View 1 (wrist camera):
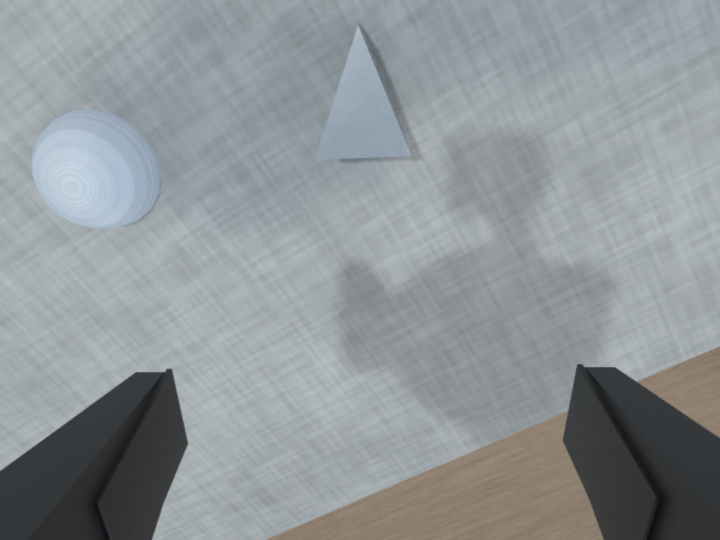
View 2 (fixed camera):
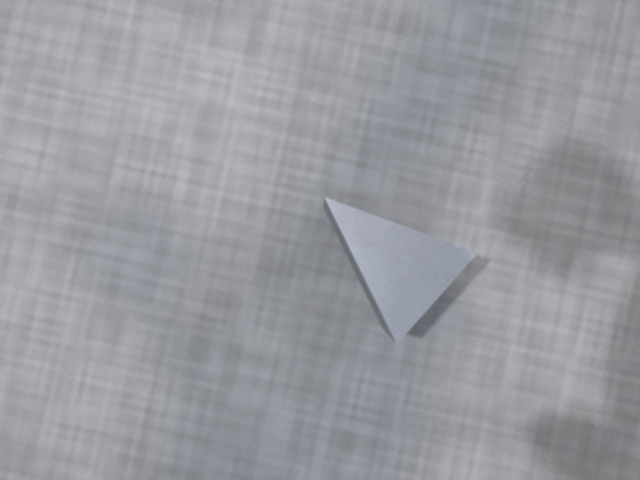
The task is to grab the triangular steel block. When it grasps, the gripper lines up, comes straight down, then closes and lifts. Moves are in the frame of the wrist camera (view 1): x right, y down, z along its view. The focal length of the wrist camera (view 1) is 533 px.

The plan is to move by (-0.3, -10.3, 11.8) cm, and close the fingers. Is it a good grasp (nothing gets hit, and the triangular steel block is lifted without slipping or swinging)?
Yes.
